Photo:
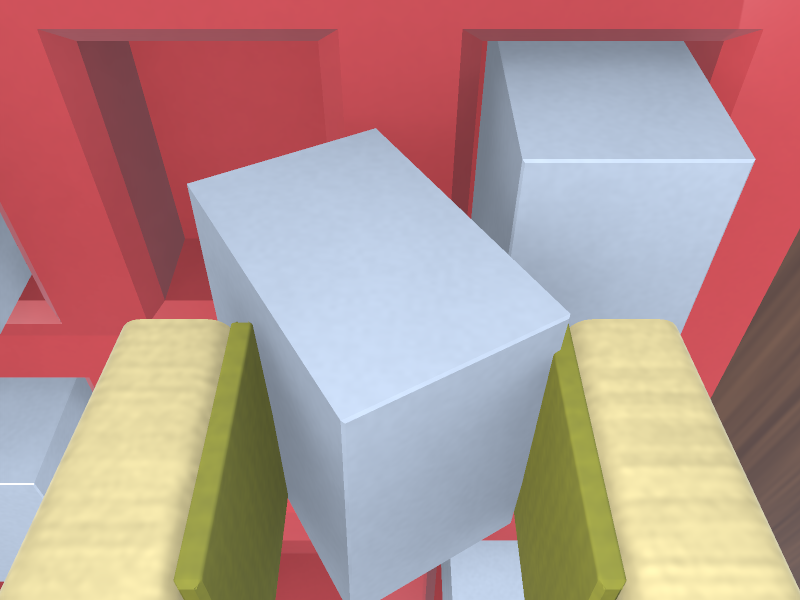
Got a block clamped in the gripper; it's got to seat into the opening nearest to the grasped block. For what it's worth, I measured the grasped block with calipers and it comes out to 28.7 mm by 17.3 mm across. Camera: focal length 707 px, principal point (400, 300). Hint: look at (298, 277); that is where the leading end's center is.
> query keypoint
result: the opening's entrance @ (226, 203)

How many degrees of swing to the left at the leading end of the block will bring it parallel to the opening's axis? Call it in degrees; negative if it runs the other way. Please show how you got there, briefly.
Leading end at (298, 277)
20 mm back along its center line: (403, 423)
If it were straight, that would be at (272, 452)
The difference has a component of 121.9 px to the right
At about 12.29 px/mm, that's 121.9 / 12.29 = 9.9 mm
Its back end leans asin(9.9 / 20) = 30° that way, so its leading end points to the left
Answer: -30

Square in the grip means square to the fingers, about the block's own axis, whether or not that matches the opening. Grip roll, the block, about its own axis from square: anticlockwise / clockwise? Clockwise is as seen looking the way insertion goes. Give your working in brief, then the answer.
Across its leading end, its midline runs from (214, 308) to (374, 249)
Square in the fingers, that would run from (214, 310) to (374, 246)
So it's rolled about 2° clockwise
Answer: Clockwise

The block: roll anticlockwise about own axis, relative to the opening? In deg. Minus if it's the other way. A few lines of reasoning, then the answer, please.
Across its leading end, its midline runs from (214, 308) to (374, 249)
Matched to the opening, that would run from (214, 310) to (374, 247)
So it's rolled about 2° clockwise
Answer: -2

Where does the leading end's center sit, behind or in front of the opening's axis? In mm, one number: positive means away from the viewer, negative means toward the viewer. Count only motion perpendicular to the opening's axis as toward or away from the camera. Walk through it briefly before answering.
Leading end at (298, 277), opening at (226, 203)
Gap along the axis ≈ 6.8 mm
Pushed straight in, it lands at (304, 232)
Its miss has a component of 11.0 px away from the viewer
Scale that way ≈ 7.38 px/mm
Offset = 11.0 / 7.38 = 1.5 mm
Answer: 1.5

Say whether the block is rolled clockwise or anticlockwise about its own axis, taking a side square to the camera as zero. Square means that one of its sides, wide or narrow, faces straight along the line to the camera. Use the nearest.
Clockwise

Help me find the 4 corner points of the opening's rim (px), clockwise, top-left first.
(69, 51), (316, 51), (339, 312), (161, 312)

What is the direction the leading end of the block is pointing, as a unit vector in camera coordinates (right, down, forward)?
[-0.52, -0.62, 0.59]

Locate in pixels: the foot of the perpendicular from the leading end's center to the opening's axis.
(213, 248)
